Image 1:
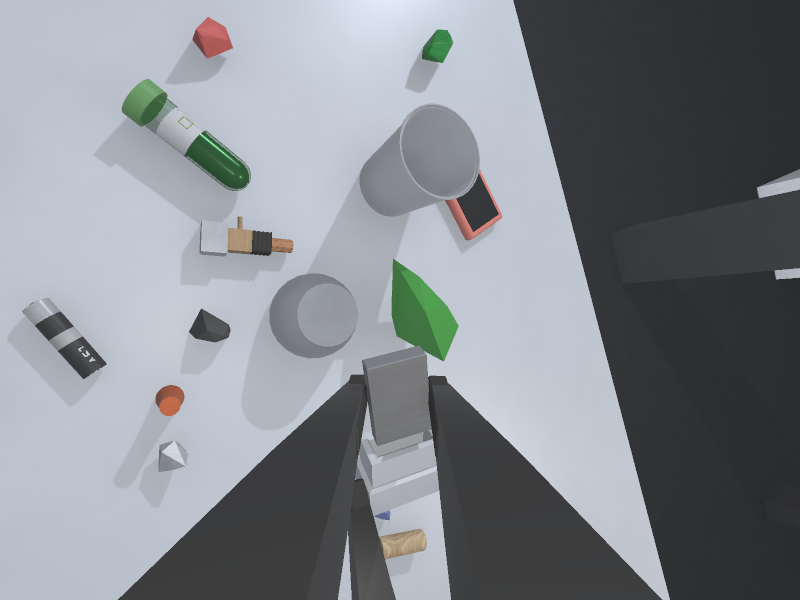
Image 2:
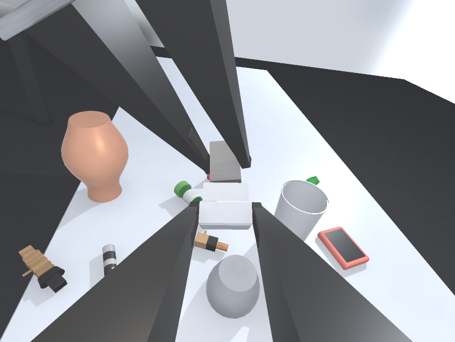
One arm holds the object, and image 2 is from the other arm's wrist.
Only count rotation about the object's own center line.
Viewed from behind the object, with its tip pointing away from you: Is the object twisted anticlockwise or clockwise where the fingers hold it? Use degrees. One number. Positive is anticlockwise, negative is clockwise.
19.5
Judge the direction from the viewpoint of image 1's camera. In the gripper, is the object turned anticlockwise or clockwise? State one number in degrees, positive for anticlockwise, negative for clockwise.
19.5
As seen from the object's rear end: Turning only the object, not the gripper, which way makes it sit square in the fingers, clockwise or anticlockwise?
clockwise
